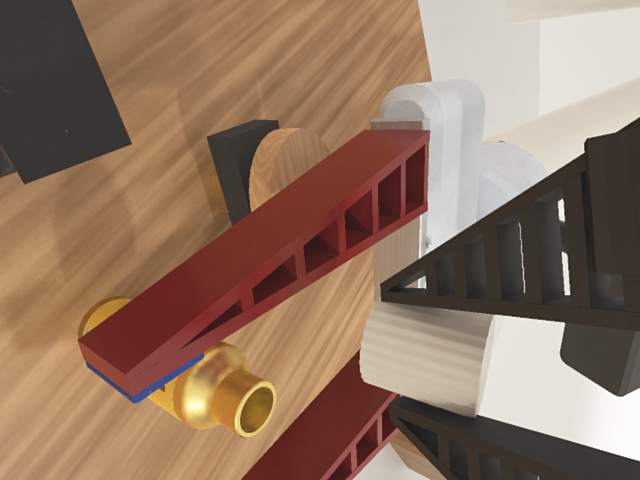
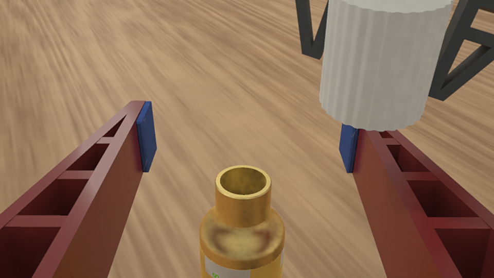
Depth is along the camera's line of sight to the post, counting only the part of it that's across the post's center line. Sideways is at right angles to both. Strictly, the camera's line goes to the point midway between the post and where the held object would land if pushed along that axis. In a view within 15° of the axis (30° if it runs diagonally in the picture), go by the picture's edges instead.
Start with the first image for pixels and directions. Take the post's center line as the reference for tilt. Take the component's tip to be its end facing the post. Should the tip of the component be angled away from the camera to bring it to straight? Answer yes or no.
yes
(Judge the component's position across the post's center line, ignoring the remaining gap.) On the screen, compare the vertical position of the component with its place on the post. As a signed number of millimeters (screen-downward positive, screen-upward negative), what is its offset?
-26.8 mm
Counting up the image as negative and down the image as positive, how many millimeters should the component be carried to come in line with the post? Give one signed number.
+26.8 mm
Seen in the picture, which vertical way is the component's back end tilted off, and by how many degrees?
Up, 4°
